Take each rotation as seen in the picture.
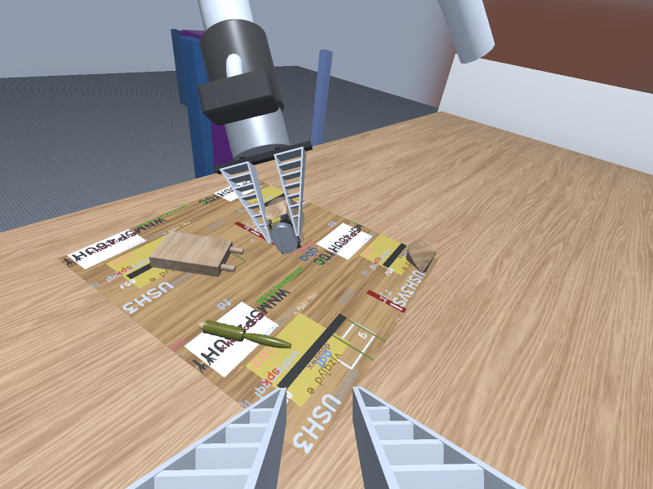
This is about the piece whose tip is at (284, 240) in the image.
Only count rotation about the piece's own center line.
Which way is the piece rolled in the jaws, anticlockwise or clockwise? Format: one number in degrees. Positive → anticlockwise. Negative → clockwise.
7
